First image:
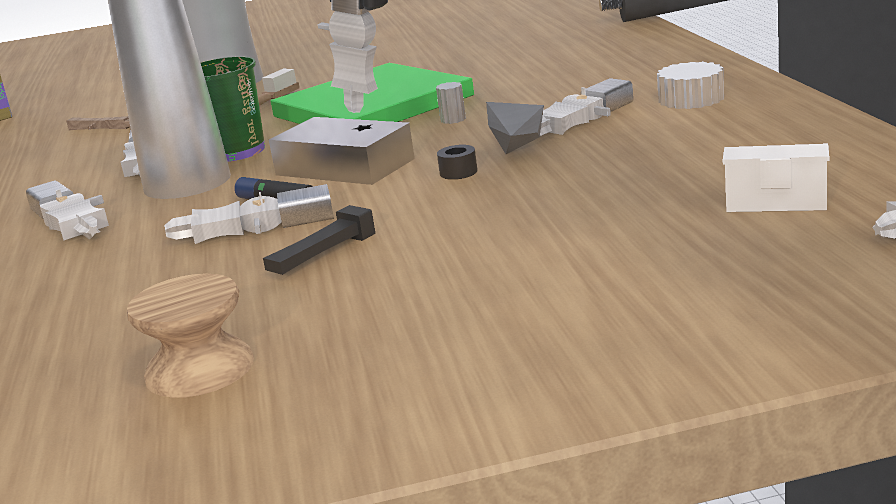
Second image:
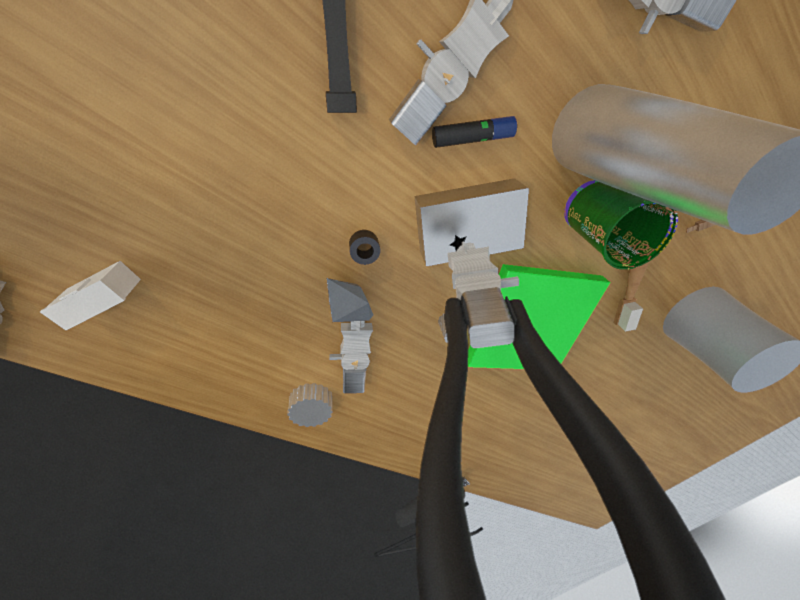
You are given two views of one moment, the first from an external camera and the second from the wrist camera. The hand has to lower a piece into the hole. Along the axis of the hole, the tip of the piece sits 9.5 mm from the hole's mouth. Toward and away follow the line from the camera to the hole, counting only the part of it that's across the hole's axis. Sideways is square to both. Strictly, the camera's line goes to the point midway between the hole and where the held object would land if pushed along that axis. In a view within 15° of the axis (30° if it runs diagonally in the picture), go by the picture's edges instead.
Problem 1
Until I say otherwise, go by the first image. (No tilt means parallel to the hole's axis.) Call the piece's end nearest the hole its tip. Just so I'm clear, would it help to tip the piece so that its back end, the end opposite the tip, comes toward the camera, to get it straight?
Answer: No

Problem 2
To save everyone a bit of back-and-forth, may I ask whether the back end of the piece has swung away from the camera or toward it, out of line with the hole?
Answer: Toward

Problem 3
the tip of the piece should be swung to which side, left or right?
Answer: right

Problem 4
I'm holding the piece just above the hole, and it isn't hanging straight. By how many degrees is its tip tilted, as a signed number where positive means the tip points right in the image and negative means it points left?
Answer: -7°

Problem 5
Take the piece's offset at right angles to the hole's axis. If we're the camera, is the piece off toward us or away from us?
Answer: toward us

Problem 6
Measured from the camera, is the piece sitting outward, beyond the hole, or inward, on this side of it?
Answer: Inward

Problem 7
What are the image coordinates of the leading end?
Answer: (354, 111)

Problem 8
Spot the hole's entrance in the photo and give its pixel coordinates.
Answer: (362, 127)

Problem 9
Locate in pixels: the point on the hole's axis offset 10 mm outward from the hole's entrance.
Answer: (359, 108)

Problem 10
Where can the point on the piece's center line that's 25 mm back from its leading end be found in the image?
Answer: (353, 63)

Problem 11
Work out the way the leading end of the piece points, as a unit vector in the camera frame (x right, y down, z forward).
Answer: [-0.01, 0.89, 0.46]

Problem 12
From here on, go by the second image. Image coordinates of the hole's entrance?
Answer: (458, 243)

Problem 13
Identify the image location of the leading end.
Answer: (465, 245)

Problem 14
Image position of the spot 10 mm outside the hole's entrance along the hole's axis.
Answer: (463, 250)

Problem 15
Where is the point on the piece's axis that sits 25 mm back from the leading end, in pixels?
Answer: (472, 269)

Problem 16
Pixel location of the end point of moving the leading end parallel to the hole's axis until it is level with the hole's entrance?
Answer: (460, 238)

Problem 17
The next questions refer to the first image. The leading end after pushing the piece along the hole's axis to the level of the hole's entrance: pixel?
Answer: (357, 129)
